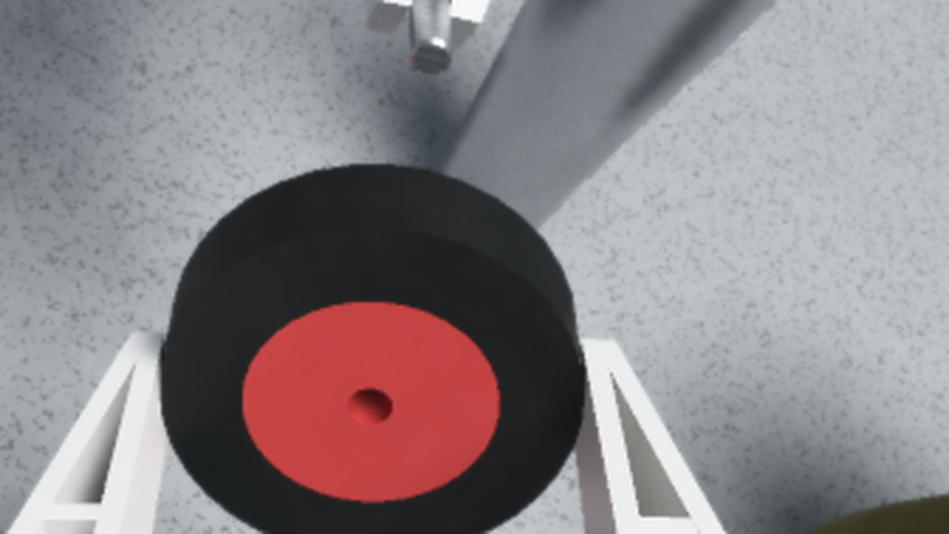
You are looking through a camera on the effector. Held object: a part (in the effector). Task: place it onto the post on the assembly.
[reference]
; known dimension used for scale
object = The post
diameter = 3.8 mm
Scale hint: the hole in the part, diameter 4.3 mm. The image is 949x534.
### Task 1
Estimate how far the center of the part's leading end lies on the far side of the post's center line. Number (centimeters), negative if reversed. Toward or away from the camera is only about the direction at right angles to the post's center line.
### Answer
2.6
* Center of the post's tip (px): [431, 59]
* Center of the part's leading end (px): [372, 334]
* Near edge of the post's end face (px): [431, 40]
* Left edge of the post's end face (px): [410, 59]
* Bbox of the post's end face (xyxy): [410, 40, 451, 77]
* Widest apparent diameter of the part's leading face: 403 px
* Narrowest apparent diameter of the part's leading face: 323 px
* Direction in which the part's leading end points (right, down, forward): [0.06, -0.66, 0.75]
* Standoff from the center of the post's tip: 0.7 cm
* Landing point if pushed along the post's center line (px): [373, 294]
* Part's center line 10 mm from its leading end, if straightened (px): [371, 399]
